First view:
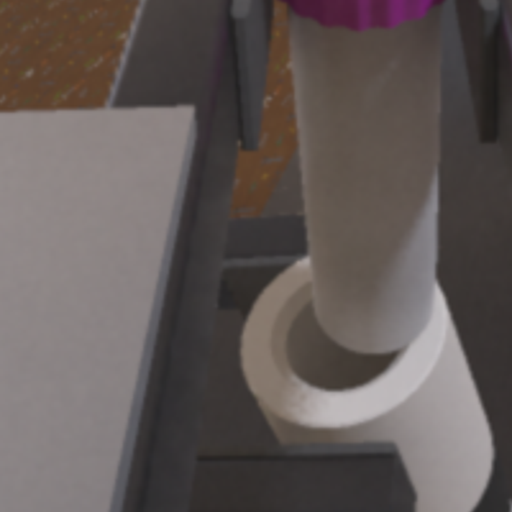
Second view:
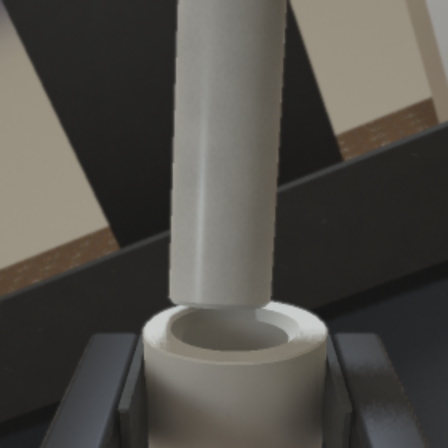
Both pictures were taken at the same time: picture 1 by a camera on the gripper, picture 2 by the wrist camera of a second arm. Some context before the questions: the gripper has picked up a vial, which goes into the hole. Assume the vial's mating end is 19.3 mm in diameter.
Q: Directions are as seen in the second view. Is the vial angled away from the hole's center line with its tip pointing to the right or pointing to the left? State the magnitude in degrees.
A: 3° left

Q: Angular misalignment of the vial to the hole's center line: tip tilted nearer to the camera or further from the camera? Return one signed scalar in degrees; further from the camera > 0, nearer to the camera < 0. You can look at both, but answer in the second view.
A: -13

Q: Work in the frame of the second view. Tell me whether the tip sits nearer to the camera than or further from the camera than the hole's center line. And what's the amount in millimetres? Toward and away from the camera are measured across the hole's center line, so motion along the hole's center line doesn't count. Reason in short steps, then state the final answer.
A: The second view: tip at (219, 304), hole at (235, 327)
The first view: tip at (374, 302), hole at (341, 329)
Let g be the gap along the axis, d the offset away from the second view's camera, and s the offset to the right in the second view
s ≈ -2.9 mm
In the second view it looks 4.3 mm out along the axis: 0.94 g + 0.35 d = 4.3
In the first view it looks 6.4 mm across the axis (right is positive): 0.9 d - 0.44 s = 6.4
Solving: g = 2.5 mm, d = 5.7 mm
=> 5.7 mm further

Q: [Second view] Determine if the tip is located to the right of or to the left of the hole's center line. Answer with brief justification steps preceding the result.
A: Tip at (219, 304), hole at (235, 327)
Gap along the axis ≈ 2.5 mm
Pushed straight in, it lands at (219, 317)
Its miss has a component of 15.4 px to the left
Scale that way ≈ 5.31 px/mm
Offset = 15.4 / 5.31 = 2.9 mm
=> left

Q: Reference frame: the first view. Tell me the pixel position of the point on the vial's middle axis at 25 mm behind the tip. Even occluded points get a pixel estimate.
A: (371, 209)

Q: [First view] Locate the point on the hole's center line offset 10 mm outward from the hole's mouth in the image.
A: (325, 292)

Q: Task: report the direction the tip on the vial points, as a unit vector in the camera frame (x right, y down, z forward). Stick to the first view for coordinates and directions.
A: [0.03, 0.72, 0.70]

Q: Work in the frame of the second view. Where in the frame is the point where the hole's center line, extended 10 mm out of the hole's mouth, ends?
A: (235, 275)

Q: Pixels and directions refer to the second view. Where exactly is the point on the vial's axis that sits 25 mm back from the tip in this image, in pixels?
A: (225, 169)

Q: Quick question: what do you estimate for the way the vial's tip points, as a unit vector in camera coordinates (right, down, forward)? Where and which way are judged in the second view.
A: [-0.05, 0.98, 0.19]

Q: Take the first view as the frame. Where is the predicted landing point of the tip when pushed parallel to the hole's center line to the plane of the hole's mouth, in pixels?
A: (377, 311)
